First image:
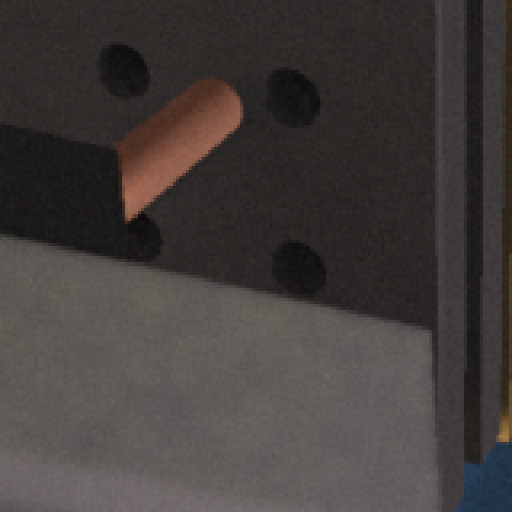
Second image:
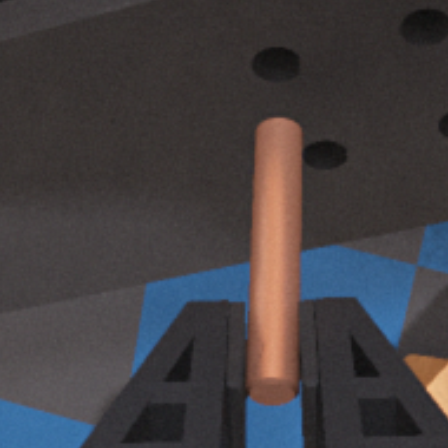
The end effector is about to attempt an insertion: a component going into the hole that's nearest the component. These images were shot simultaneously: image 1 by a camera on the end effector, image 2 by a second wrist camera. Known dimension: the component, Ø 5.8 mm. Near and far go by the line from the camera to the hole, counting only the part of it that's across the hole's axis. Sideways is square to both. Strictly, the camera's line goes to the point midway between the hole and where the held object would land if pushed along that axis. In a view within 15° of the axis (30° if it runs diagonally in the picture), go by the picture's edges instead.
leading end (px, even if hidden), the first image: (216, 104)
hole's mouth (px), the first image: (291, 98)
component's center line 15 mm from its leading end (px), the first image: (137, 168)
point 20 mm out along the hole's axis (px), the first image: (191, 186)
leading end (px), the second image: (279, 130)
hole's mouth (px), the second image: (276, 64)
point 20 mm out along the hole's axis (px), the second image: (276, 193)
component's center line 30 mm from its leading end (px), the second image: (273, 339)
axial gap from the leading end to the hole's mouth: 0.007 m
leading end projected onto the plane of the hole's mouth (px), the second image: (279, 91)
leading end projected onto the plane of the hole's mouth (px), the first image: (248, 79)
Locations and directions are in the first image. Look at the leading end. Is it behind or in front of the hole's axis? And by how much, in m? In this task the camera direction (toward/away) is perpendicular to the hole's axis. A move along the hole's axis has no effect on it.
behind, 0.002 m
